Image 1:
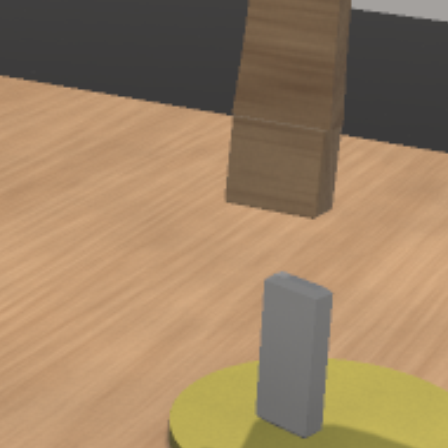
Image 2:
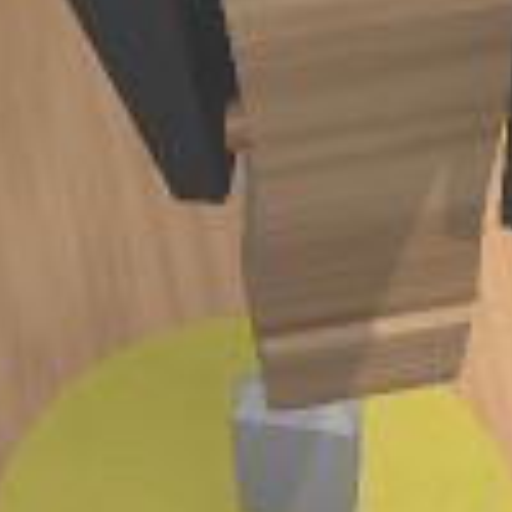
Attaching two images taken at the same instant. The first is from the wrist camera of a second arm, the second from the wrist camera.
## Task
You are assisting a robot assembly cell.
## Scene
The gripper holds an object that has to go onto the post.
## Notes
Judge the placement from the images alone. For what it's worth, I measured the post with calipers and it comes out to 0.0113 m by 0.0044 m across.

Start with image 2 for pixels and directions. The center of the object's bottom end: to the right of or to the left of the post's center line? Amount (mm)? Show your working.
Lower end at (354, 346), post at (294, 399)
Gap along the axis ≈ 11.7 mm
Pushed straight on, it lands at (353, 403)
Its miss has a component of 59.3 px to the right
Scale that way ≈ 11.32 px/mm
Offset = 59.3 / 11.32 = 5.2 mm
Answer: 5.2 mm right
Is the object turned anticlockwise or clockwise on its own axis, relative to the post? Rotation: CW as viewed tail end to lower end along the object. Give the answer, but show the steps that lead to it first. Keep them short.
Across its lower end, its midline runs from (258, 363) to (449, 330)
Matched to the post, that would run from (258, 333) to (451, 360)
So it's rolled about 19° anticlockwise
Answer: Anticlockwise
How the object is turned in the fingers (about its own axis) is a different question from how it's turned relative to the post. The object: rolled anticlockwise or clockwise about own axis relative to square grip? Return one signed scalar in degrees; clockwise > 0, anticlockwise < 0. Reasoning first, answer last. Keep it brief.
Across its lower end, its midline runs from (258, 363) to (449, 330)
Square in the fingers, that would run from (257, 336) to (451, 357)
So it's rolled about 17° anticlockwise
Answer: -17
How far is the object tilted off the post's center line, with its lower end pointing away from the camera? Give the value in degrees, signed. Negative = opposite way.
6
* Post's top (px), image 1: (298, 280)
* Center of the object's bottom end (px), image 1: (278, 205)
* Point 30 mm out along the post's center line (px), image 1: (311, 106)
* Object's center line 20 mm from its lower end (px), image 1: (291, 87)
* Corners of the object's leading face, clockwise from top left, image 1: (223, 202), (244, 192), (333, 209), (314, 219)
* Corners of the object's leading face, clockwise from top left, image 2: (248, 312), (438, 279), (461, 381), (268, 415)
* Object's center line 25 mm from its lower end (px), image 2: (362, 227)
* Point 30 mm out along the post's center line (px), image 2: (284, 236)
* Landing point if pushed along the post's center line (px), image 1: (274, 271)
